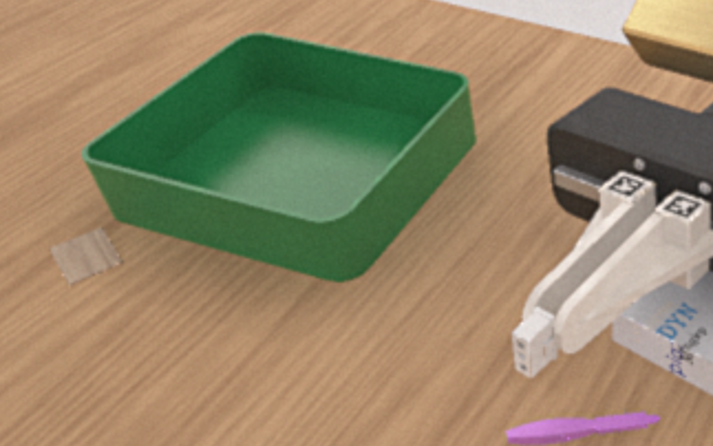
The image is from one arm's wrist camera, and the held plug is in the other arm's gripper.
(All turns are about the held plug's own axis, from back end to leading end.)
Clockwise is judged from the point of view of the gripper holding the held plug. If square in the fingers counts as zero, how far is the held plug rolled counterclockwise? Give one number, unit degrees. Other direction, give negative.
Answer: +4

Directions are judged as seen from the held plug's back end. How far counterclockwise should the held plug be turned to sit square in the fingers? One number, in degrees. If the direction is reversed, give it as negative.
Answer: -4
